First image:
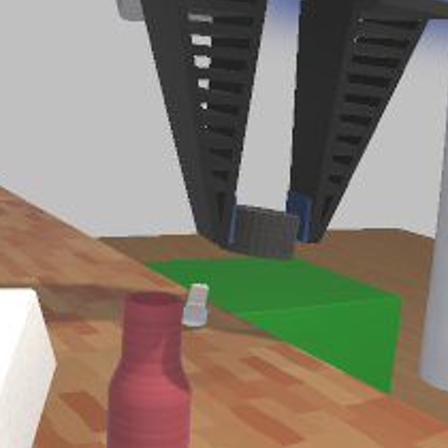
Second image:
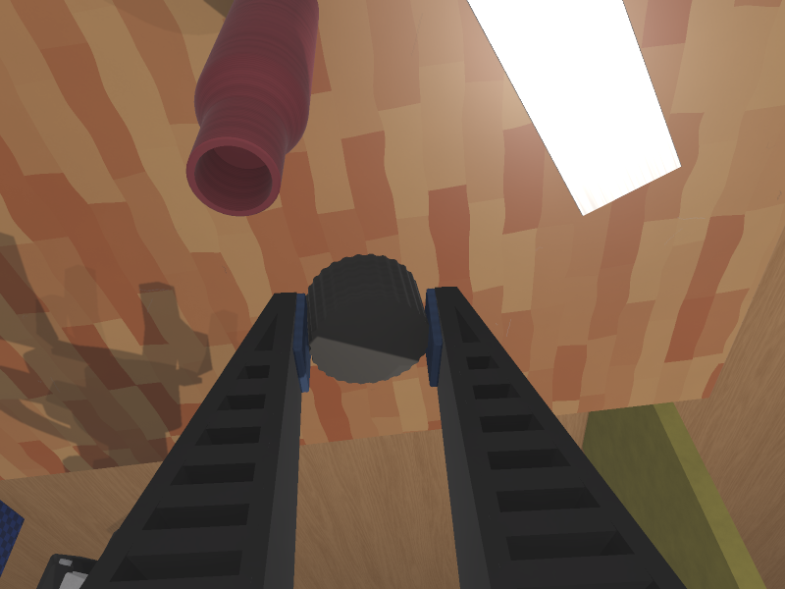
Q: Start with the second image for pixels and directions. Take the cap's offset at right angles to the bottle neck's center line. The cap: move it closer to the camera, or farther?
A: Closer

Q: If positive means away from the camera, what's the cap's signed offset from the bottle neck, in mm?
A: +13.7 mm

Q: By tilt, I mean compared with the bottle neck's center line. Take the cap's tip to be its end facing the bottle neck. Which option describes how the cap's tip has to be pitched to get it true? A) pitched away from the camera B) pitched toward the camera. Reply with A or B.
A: B

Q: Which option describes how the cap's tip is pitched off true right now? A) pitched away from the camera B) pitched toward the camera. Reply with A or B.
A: A

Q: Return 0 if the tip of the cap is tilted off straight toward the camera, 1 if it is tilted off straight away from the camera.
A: 1

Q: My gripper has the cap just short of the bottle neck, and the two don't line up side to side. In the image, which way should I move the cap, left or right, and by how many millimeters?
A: Left, 30.9 mm

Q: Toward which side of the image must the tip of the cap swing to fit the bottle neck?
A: Right
